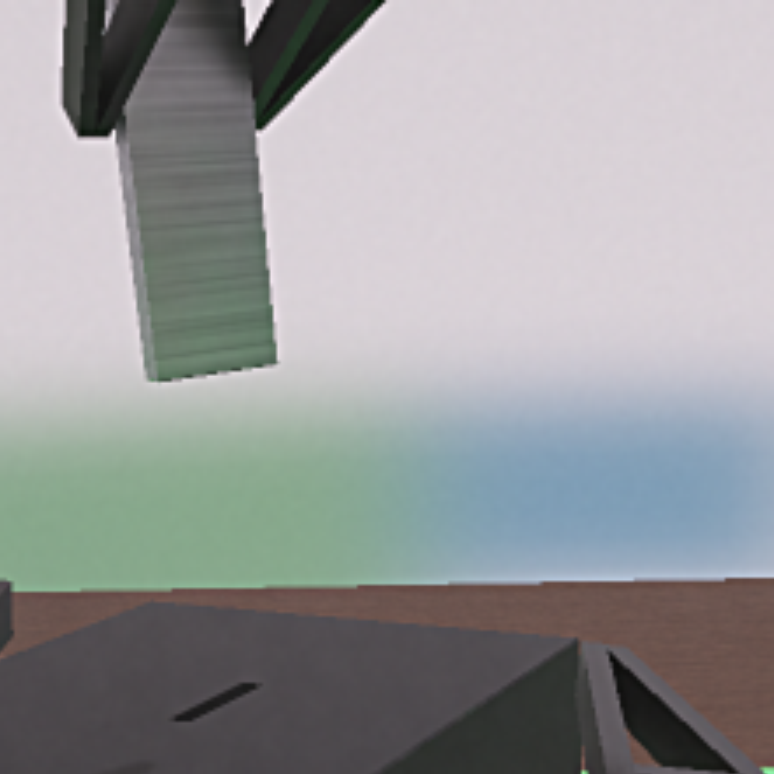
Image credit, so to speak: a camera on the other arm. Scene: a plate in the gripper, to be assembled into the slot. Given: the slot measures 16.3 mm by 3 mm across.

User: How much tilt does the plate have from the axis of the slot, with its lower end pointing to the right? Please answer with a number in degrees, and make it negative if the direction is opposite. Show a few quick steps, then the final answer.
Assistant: Lower end at [213, 372]
30 mm back along its center line: [181, 79]
If it were straight, that would be at [187, 79]
The difference has a component of 6.4 px to the left
At about 9.67 px/mm, that's 6.4 / 9.67 = 0.7 mm
Its upper end leans asin(0.7 / 30) = 1° that way, so its lower end points to the right
Answer: 1

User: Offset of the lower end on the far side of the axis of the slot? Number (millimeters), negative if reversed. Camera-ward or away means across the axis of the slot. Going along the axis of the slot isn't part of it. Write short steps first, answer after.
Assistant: Lower end at [213, 372], slot at [217, 701]
Gap along the axis ≈ 38.6 mm
Pushed straight in, it lands at [242, 703]
Its miss has a component of 3.8 px nearer to the camera
Scale that way ≈ 2.35 px/mm
Offset = 3.8 / 2.35 = 1.6 mm
Answer: -1.6

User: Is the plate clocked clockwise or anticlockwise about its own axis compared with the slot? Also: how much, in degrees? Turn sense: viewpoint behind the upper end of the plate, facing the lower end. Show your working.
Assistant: Across its lower end, its midline runs from [151, 382] to [271, 364]
Matched to the slot, that would run from [173, 383] to [250, 362]
So it's rolled about 24° clockwise
Answer: Clockwise, 24°
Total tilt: 2°
